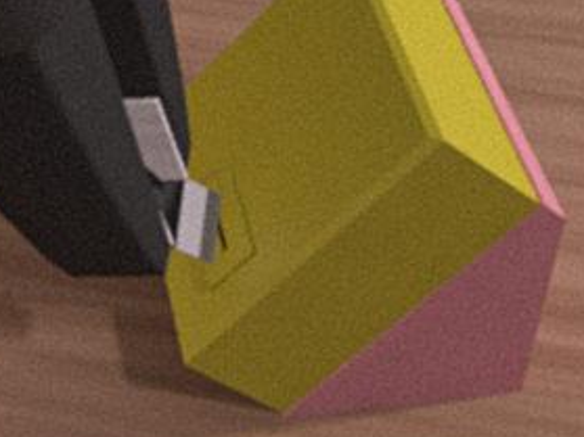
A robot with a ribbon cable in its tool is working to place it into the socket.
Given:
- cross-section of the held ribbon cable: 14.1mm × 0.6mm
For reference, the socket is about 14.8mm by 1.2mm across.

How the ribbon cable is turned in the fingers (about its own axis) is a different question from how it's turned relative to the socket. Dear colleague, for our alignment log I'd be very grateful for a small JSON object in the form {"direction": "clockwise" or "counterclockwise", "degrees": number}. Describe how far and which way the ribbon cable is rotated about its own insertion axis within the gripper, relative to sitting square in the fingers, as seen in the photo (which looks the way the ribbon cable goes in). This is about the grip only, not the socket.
{"direction": "clockwise", "degrees": 12}

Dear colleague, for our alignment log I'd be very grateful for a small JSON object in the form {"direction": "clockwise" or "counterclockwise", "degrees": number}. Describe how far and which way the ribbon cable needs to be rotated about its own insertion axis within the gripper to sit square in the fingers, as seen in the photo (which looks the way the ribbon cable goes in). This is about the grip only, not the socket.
{"direction": "counterclockwise", "degrees": 12}

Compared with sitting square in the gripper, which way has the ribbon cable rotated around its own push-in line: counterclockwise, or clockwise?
It has rotated clockwise, by 12 degrees.

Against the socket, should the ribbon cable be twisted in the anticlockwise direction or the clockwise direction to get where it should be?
anticlockwise

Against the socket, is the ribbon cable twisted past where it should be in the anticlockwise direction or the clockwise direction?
clockwise

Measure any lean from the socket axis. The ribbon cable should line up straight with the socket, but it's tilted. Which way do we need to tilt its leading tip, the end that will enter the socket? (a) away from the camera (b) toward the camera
b

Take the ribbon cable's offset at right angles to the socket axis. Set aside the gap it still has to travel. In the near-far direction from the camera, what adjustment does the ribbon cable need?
Move it farther from the camera.

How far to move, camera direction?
5 mm away from the camera.

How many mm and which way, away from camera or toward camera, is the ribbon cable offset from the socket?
5 mm toward the camera.

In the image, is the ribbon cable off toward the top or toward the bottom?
Bottom

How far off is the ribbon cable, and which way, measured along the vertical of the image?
1 mm toward the bottom

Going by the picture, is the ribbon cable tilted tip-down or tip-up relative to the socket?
tip-up

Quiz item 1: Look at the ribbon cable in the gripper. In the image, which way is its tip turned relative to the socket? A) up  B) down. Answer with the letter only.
A
